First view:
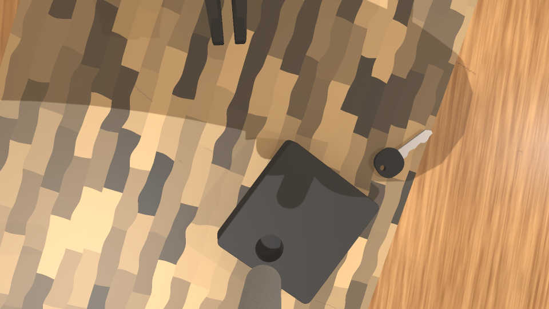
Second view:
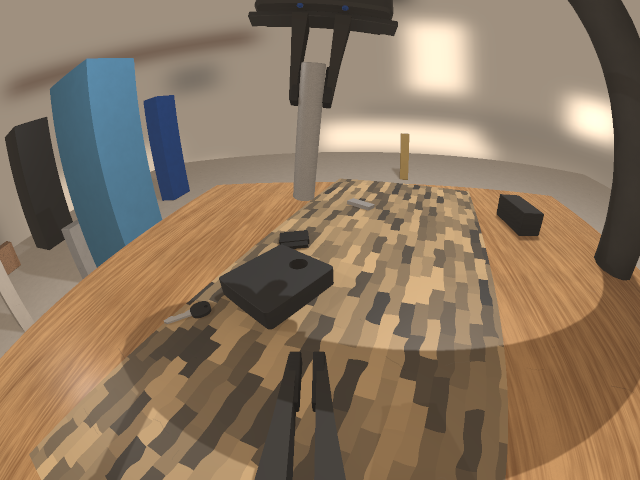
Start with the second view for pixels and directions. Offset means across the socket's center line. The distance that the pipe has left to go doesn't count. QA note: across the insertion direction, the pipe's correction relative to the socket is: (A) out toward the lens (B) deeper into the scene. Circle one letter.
B

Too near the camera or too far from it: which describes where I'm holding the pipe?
Too near the camera.

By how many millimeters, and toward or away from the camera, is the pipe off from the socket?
8 mm toward the camera.

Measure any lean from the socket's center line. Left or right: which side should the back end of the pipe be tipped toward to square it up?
Left

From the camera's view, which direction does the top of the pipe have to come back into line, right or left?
Left

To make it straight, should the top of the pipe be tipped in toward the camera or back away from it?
It should be tipped 7 degrees back away from the camera.

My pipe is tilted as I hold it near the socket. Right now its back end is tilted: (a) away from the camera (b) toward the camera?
b

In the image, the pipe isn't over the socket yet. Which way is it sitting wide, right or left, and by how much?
Right, 10 mm
